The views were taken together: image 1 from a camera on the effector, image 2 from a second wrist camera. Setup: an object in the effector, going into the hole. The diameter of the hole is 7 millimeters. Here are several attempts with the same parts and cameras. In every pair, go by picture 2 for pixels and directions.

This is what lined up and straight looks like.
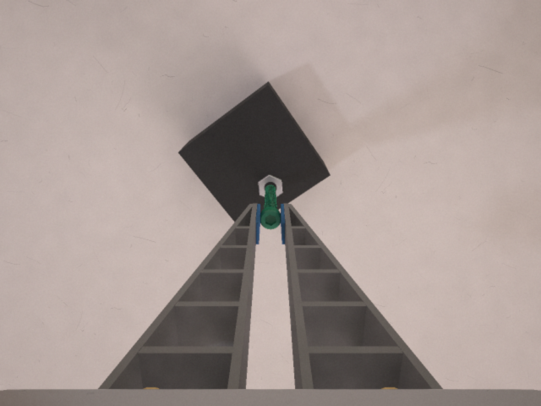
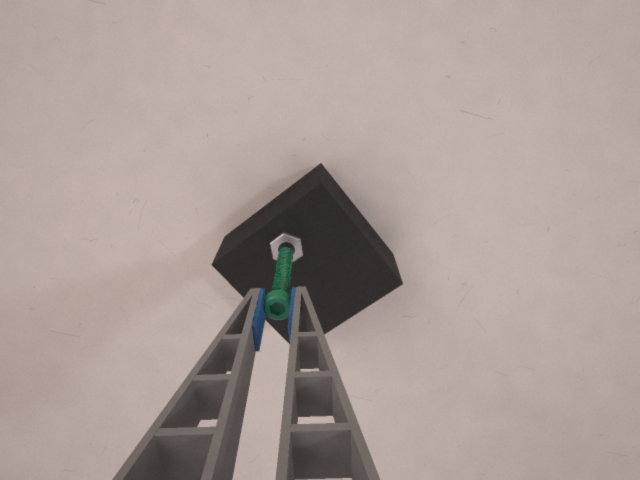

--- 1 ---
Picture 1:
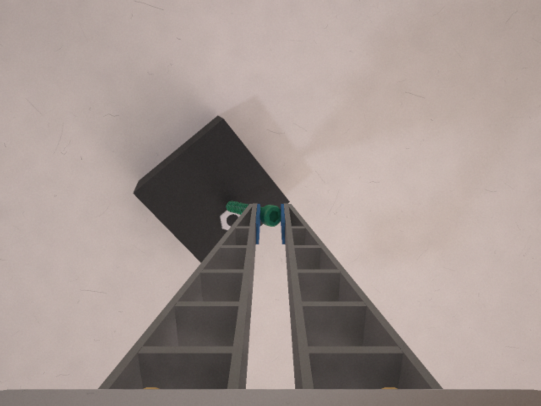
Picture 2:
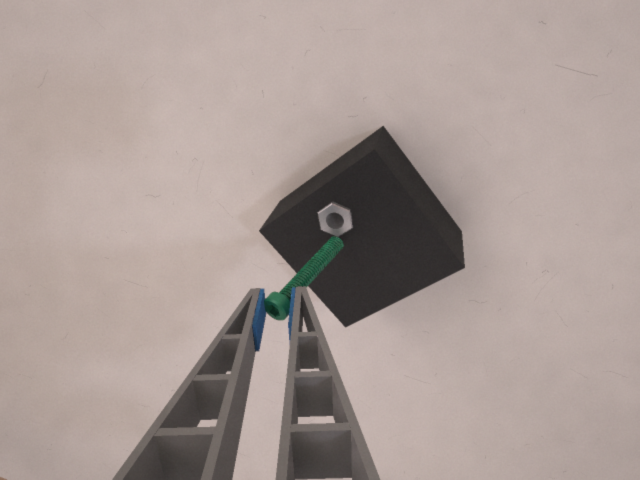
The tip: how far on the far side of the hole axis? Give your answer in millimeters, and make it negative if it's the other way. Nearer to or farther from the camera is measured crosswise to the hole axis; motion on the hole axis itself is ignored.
7.4

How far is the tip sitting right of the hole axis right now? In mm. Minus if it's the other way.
3.8

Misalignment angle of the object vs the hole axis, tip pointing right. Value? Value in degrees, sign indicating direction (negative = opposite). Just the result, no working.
15.9
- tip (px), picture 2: (337, 242)
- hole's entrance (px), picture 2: (334, 220)
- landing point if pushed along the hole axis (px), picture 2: (338, 240)
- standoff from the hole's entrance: 1.7 mm

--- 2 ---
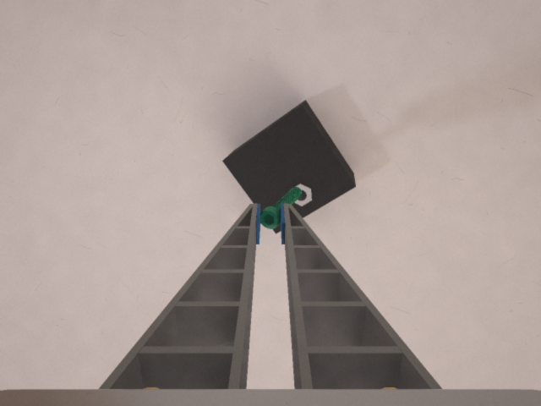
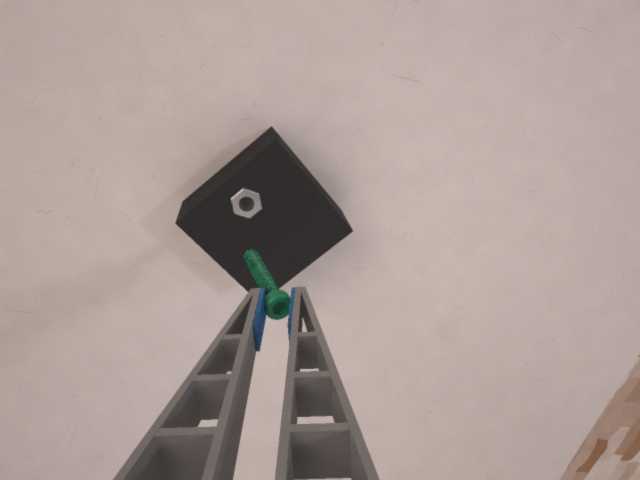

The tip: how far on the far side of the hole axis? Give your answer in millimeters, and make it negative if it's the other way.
11.6

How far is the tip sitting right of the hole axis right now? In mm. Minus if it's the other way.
0.9

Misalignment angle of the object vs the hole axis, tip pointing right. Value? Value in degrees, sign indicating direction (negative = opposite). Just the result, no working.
-11.8
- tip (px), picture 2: (251, 255)
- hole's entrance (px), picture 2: (246, 204)
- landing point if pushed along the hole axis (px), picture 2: (249, 228)
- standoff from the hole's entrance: 28.4 mm

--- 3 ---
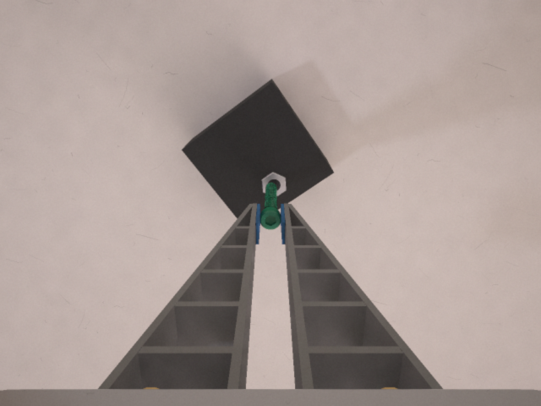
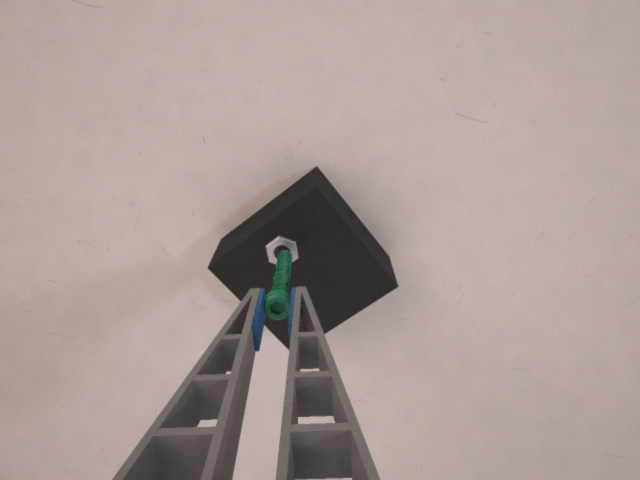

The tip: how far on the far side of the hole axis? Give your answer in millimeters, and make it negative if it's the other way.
-0.4

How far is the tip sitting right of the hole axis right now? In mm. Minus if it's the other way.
1.5

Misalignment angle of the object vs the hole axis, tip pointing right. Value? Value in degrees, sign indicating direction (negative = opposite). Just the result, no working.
-0.1
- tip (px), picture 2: (285, 256)
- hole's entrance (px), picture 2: (282, 252)
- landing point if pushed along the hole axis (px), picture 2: (285, 252)
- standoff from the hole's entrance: 3.3 mm

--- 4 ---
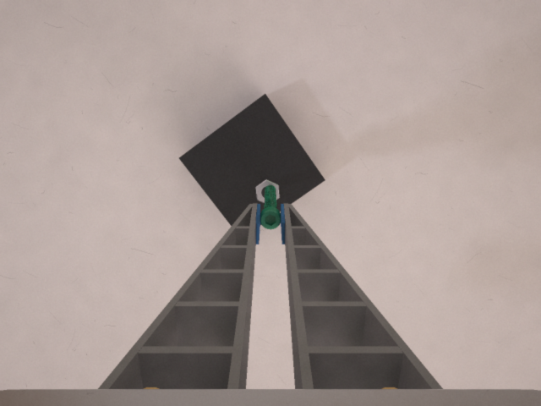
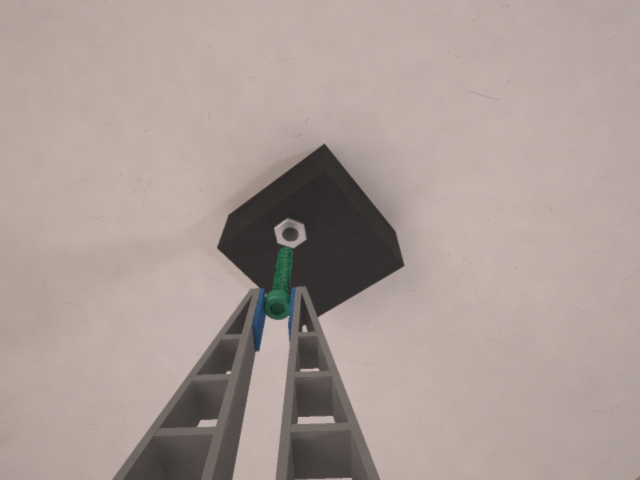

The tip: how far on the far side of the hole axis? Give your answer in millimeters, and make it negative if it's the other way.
3.5

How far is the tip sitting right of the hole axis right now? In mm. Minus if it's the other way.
-0.9
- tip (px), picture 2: (285, 253)
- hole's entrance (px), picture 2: (290, 234)
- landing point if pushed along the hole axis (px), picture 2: (287, 241)
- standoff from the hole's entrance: 8.9 mm
